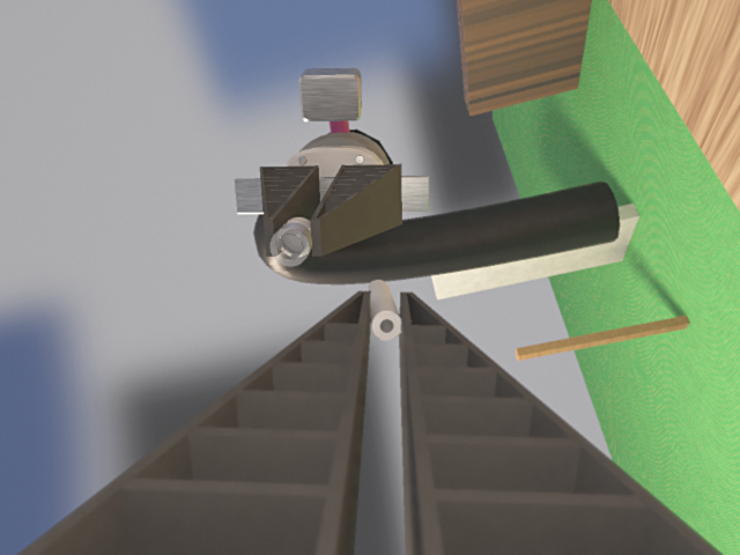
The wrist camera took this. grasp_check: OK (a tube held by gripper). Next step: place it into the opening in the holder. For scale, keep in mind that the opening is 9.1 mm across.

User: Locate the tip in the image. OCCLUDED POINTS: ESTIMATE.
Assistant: (378, 291)
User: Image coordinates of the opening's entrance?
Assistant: (289, 247)
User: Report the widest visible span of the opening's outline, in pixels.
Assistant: 26 px
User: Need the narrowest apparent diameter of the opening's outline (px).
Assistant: 25 px
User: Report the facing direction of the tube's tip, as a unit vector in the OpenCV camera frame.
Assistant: [-0.03, -0.16, 0.99]
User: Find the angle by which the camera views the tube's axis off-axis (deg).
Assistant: 11 deg
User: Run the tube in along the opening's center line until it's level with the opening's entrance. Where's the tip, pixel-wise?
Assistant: (378, 284)
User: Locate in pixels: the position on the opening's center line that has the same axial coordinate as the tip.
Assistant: (285, 252)
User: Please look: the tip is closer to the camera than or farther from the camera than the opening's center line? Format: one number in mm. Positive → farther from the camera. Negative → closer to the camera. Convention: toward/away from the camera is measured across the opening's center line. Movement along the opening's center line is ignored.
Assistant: 2.2
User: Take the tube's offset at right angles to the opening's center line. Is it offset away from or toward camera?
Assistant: Away
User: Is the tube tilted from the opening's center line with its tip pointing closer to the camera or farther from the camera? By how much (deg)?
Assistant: farther, 7 deg
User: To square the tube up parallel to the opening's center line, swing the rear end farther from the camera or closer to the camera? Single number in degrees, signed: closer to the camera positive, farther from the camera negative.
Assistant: -7
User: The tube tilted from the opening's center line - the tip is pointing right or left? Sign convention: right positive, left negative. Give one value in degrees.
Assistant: -1
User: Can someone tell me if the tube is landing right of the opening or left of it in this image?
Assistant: It's landing right of it.
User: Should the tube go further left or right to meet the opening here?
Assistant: left
